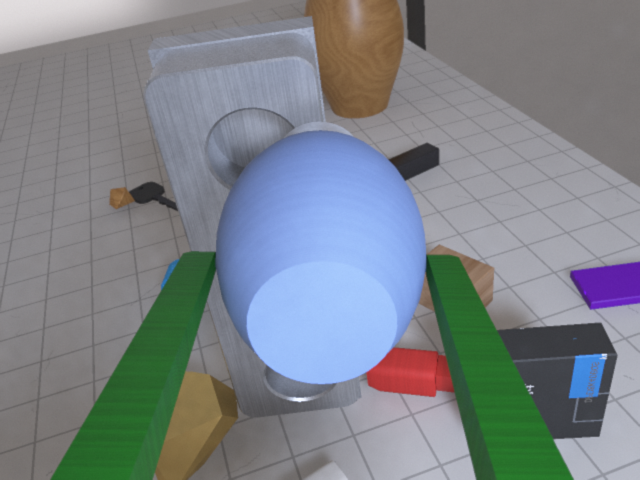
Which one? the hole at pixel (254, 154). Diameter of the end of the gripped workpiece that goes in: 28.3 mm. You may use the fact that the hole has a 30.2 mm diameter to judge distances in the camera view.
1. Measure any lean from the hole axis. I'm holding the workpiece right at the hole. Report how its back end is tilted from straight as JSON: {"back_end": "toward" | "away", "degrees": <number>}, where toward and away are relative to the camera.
{"back_end": "toward", "degrees": 7}

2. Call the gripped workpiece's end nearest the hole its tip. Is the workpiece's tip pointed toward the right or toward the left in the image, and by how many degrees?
Toward the right, 3°

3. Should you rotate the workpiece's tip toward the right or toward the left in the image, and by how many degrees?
Toward the left, 3°

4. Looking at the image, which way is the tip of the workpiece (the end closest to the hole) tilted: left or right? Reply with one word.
right

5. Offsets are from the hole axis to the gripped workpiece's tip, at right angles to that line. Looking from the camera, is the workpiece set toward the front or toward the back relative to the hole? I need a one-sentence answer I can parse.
It is set toward the front.

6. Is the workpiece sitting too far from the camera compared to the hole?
No

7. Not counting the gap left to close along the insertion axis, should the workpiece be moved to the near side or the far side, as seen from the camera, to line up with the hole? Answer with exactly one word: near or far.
far

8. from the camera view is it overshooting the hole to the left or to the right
to the right

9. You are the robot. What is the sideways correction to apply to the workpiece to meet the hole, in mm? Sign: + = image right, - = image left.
-20.5 mm

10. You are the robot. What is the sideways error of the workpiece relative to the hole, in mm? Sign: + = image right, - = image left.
+20.5 mm
